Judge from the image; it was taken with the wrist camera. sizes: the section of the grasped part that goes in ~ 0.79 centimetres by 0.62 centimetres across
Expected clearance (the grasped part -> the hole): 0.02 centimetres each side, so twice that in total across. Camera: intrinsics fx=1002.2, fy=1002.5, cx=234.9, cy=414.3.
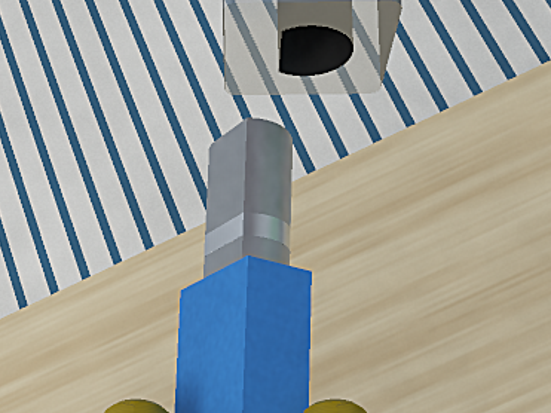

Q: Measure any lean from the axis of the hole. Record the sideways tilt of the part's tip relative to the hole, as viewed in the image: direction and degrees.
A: Right, 3°

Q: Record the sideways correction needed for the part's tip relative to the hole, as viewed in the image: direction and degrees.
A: Left, 3°

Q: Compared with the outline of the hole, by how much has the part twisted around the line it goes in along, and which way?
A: Clockwise, 32°.

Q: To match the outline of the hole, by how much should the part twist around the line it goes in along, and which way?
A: Anticlockwise, 32°.

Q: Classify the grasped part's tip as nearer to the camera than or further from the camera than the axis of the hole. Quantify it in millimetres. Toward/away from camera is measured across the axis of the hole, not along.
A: Further, 1.2 mm

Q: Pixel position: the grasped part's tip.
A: [249, 137]

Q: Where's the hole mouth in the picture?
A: [307, 51]

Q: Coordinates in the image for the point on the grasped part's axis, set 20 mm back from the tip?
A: [241, 352]

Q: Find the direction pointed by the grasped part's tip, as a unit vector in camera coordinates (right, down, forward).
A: [0.04, -0.98, 0.19]

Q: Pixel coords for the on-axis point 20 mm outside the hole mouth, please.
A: [312, 263]

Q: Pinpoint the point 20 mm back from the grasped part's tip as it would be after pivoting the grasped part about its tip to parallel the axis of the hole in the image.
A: [252, 352]

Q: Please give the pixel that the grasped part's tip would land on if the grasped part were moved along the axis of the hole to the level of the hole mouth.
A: [247, 61]

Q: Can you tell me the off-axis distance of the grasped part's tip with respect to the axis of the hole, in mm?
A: 5.5 mm
